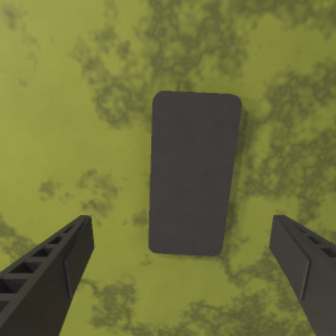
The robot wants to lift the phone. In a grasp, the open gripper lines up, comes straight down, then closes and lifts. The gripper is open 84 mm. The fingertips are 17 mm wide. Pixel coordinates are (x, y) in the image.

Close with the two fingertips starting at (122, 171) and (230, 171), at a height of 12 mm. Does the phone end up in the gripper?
No.
